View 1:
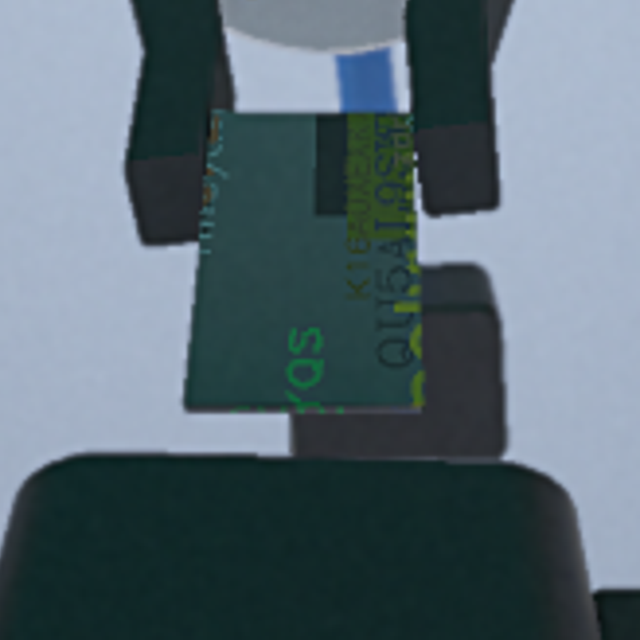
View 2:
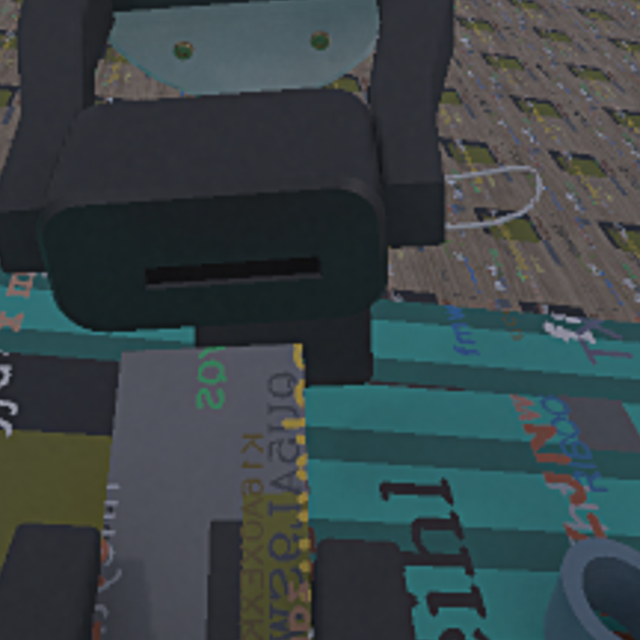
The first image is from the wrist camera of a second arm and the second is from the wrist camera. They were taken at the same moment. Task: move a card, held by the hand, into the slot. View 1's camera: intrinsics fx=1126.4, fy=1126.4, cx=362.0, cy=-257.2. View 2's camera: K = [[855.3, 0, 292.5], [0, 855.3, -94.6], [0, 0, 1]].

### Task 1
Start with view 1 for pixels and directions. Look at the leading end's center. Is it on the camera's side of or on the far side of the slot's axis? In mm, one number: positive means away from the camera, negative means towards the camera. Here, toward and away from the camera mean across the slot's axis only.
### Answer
-1.6

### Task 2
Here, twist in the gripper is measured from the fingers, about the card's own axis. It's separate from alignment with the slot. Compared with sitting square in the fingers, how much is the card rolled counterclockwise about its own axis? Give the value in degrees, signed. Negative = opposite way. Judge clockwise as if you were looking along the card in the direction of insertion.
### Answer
7

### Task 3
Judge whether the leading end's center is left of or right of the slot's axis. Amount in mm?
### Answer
Left, 2.0 mm

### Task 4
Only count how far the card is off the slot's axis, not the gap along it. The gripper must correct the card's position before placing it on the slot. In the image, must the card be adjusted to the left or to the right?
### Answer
To the right

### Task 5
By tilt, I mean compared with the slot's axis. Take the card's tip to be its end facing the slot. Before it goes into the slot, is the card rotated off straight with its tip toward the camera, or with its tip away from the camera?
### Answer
It's rotated with its tip away from the camera.
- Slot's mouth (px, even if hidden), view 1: (320, 535)
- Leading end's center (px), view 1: (303, 409)
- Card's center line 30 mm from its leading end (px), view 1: (312, 130)
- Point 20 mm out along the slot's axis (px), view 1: (324, 345)
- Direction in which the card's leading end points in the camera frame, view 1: [0.00, 0.67, -0.74]
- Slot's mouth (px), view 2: (231, 273)
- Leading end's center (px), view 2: (212, 349)
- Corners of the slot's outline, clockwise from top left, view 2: (143, 270), (317, 258), (319, 275), (147, 287)
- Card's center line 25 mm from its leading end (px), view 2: (204, 587)
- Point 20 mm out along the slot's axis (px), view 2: (222, 402)
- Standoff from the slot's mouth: 11.2 mm
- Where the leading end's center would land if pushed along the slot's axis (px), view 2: (218, 282)
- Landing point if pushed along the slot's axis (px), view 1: (298, 523)

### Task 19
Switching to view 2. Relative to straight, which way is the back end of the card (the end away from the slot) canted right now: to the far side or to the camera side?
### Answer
Far side

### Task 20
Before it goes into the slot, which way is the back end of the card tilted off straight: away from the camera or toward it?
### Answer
The back end is tilted 21° away from the camera.
